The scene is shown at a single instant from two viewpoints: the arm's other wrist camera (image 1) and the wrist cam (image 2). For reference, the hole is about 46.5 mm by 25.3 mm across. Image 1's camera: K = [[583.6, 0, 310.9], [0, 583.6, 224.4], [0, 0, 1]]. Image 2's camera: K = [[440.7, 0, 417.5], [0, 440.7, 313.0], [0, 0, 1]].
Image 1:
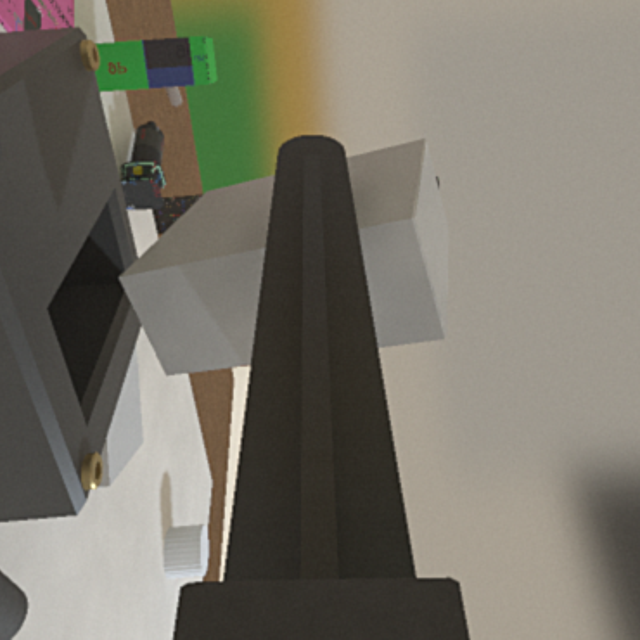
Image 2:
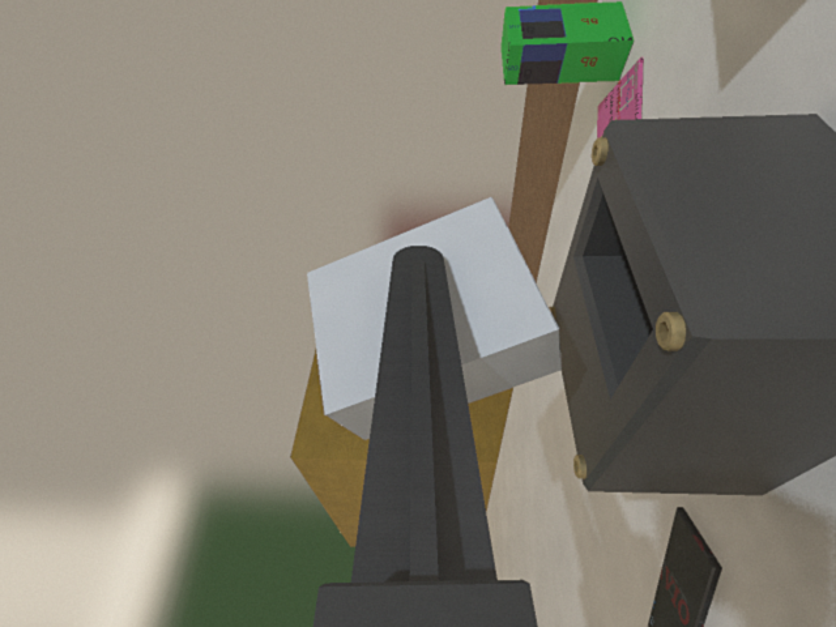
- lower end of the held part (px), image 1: (187, 273)
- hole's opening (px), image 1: (102, 293)
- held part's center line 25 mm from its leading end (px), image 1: (287, 253)
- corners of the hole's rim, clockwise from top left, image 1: (114, 197), (135, 282), (87, 412), (53, 310)
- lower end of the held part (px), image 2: (526, 281)
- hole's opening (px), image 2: (603, 284)
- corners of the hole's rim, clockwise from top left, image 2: (597, 187), (646, 327), (610, 388), (575, 256)
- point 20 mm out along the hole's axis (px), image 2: (524, 284)
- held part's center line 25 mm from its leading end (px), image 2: (439, 314)
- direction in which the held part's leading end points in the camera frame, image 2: [0.93, -0.36, -0.12]
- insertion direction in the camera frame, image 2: [1.00, 0.00, -0.07]
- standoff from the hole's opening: 19.0 mm
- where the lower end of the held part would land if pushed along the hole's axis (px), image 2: (599, 280)
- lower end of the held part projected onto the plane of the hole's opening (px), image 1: (104, 279)
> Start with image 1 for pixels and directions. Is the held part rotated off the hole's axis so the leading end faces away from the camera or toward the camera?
away
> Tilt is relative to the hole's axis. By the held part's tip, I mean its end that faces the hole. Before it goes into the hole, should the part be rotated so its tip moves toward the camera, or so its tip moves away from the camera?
It should be rotated so its tip moves toward the camera.
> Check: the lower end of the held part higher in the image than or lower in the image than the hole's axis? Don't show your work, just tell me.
higher
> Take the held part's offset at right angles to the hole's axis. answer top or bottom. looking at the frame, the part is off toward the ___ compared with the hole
top
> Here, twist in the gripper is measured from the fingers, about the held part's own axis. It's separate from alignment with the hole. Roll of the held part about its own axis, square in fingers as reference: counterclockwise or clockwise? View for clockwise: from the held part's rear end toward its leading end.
clockwise
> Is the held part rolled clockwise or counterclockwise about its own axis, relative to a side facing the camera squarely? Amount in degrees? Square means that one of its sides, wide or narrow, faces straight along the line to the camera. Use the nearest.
24° counterclockwise
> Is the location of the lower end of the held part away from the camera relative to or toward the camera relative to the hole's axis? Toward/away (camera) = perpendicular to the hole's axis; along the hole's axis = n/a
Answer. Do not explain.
away
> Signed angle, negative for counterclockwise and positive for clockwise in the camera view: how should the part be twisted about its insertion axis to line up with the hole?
-6°
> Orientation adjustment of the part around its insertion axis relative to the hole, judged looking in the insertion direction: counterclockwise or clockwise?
counterclockwise
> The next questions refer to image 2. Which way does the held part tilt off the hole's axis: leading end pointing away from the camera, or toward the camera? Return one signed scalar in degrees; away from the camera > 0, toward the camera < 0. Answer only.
-2
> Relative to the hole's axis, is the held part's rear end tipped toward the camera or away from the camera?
away
